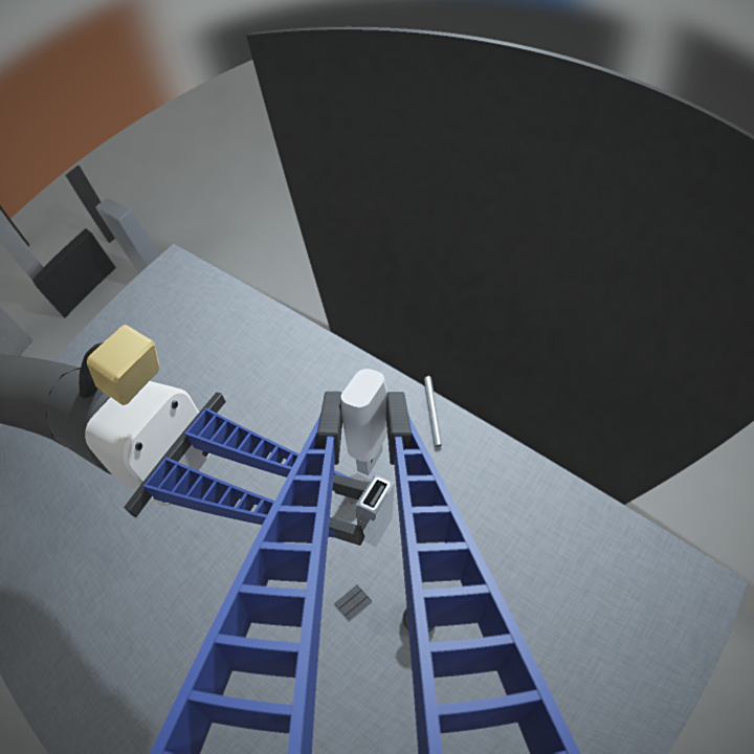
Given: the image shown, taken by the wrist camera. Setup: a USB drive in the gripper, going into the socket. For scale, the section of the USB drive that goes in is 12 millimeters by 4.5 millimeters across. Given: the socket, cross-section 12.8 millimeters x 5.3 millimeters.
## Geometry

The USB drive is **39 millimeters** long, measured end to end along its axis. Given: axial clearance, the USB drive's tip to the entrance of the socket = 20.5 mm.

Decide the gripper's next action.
Tilt the USB drive's tail end 2 deg to the right, pivoting on its tip. Move the USB drive 0.17 cm to the right and 0.22 cm toward the viewer. Then slide it straight in.

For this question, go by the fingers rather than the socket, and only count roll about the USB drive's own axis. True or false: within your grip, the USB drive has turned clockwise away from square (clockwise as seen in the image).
True

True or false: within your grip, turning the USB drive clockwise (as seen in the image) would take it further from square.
True

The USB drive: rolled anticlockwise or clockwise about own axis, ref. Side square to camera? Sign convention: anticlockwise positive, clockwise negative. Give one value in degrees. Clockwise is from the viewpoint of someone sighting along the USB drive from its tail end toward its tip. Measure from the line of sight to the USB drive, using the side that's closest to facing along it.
-32

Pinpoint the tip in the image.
(370, 461)

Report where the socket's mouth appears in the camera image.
(375, 493)

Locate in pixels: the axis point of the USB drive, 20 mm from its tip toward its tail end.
(367, 426)

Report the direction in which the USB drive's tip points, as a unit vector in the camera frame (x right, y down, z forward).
[0.06, 0.71, 0.70]

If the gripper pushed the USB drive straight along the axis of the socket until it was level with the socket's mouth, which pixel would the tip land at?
(371, 488)

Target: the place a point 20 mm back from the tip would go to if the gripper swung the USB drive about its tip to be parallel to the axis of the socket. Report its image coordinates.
(369, 427)
